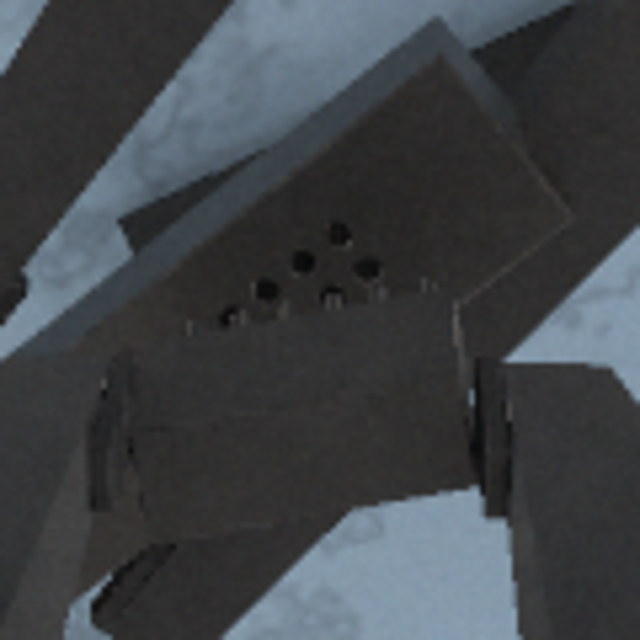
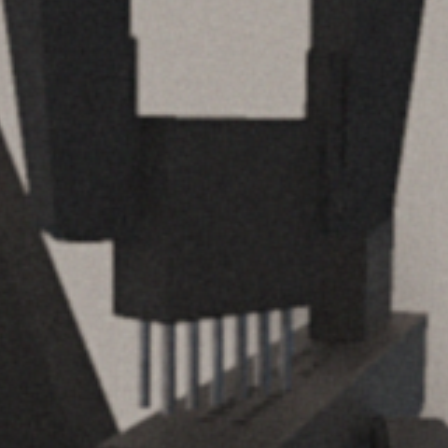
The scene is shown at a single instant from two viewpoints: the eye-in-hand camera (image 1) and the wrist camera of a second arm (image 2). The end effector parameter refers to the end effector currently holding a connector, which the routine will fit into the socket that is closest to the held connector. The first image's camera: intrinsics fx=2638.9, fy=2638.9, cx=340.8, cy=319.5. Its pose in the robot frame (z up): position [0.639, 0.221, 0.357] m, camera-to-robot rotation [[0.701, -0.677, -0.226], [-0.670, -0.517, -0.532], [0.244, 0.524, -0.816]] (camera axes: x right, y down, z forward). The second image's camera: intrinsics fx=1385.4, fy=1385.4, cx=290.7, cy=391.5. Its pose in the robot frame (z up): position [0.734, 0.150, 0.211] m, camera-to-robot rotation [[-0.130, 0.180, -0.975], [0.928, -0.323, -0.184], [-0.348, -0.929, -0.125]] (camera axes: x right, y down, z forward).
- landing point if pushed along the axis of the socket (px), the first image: (314, 324)
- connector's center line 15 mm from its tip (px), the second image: (218, 256)
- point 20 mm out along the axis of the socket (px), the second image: (249, 217)
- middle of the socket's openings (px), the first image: (263, 323)
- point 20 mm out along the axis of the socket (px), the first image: (250, 408)

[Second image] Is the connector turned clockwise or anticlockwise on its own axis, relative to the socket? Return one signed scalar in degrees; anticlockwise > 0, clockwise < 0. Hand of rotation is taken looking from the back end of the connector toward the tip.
-28

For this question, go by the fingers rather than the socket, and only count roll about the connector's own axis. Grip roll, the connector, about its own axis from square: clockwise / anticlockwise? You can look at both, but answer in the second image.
anticlockwise
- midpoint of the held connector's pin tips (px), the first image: (314, 328)
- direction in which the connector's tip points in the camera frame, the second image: [-0.02, 0.98, 0.19]
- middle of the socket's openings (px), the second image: (247, 404)
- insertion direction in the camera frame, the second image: [-0.02, 0.98, 0.19]

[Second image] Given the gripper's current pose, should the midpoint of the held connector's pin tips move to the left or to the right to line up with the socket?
right

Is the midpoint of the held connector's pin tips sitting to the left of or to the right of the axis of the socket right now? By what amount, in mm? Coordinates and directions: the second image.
3.2 mm left
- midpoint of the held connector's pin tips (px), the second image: (217, 398)

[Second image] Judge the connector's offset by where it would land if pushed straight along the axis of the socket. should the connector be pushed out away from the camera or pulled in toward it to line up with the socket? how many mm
pushed out away from the camera, 2.1 mm

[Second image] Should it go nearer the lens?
No
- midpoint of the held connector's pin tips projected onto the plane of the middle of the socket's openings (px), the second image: (217, 407)
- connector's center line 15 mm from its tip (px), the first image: (309, 391)
